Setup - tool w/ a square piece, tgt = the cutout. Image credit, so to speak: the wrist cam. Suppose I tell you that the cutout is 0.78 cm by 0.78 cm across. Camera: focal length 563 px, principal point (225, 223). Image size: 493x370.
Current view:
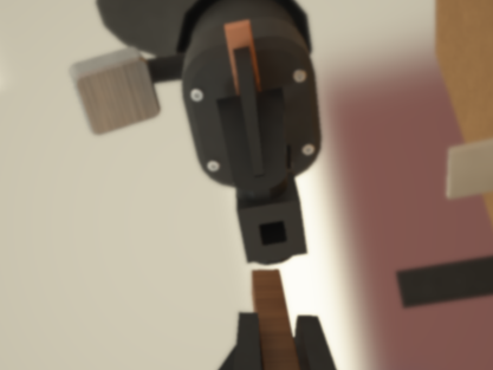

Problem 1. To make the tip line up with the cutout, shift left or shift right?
Right
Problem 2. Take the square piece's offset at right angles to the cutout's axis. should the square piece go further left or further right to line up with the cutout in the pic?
further right
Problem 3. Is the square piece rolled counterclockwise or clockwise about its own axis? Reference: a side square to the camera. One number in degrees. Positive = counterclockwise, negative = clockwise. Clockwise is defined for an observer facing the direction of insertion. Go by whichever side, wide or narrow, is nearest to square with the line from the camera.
-8
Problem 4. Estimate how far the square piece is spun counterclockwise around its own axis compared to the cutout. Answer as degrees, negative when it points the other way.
-9
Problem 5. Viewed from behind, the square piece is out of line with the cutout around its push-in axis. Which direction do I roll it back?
Counterclockwise
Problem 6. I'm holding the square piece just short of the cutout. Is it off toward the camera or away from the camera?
It's off toward the camera.
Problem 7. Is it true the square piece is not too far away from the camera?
Yes
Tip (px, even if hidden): (265, 280)
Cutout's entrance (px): (273, 233)
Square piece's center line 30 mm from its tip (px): (277, 360)
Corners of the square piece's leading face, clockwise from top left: (252, 270), (278, 269), (277, 289), (252, 290)
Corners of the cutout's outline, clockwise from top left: (258, 224), (283, 220), (287, 242), (262, 246)
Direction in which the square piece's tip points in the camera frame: [-0.02, -0.47, 0.88]
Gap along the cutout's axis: 29.9 mm
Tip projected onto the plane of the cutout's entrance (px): (259, 222)
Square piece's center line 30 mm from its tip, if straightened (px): (273, 362)
